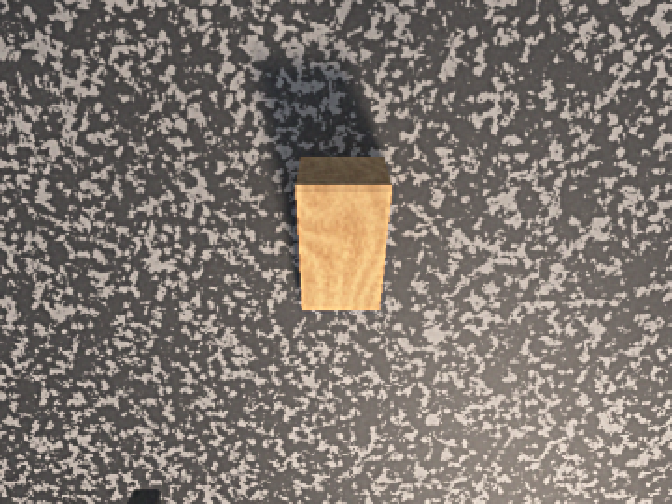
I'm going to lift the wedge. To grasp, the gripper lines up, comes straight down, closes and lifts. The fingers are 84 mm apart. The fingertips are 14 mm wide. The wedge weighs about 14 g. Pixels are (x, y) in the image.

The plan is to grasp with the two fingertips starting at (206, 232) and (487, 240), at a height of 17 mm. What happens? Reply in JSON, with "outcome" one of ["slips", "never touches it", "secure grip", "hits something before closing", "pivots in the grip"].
{"outcome": "secure grip"}
